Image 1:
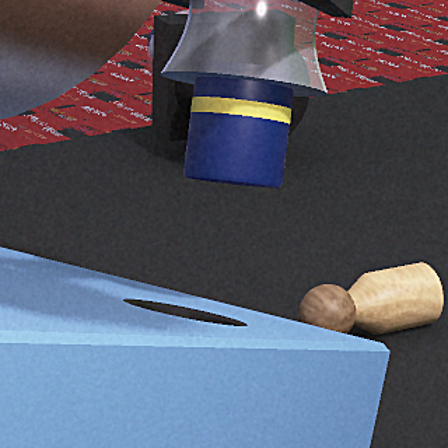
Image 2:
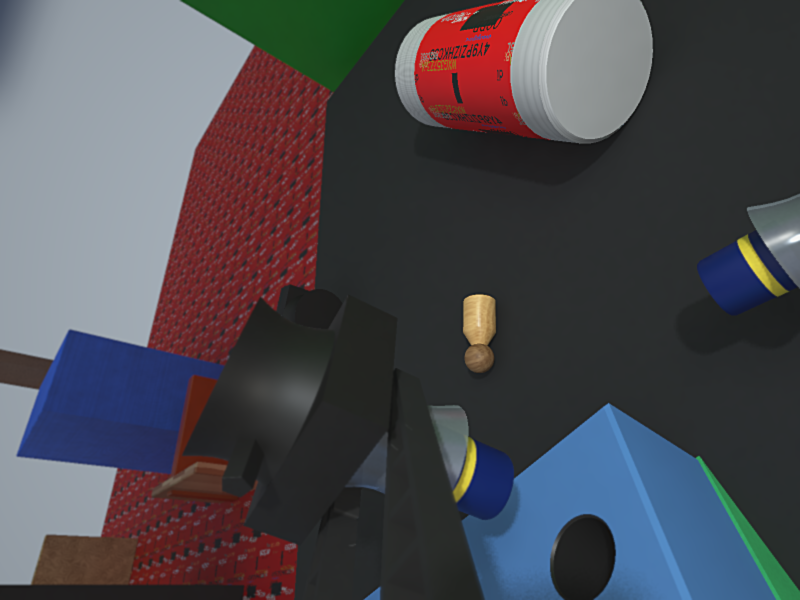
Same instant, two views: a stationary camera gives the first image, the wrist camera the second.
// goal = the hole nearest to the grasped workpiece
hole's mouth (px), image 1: (185, 312)
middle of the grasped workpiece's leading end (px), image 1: (232, 182)
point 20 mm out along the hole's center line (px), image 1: (210, 200)
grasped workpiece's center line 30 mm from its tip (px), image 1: (252, 21)
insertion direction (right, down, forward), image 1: [-0.21, 0.97, -0.08]
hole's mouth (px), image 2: (580, 557)
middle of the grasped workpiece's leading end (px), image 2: (494, 486)
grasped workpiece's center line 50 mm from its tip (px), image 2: (324, 415)
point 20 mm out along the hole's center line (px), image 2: (521, 525)
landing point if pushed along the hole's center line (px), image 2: (560, 521)
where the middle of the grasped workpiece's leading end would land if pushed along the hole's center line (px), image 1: (204, 310)

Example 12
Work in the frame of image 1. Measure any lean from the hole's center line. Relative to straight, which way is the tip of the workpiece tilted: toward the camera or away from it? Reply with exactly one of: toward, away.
toward

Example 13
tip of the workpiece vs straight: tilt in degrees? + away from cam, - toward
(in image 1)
-2.3°

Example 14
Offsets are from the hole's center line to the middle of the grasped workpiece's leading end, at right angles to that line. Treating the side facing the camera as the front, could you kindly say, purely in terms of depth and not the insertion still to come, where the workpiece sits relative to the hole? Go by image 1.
Behind it

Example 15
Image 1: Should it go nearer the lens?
Yes

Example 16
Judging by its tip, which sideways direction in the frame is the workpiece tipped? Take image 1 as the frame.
Right

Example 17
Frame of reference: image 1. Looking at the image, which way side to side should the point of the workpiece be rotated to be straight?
Left

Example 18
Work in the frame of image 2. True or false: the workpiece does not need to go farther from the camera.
True
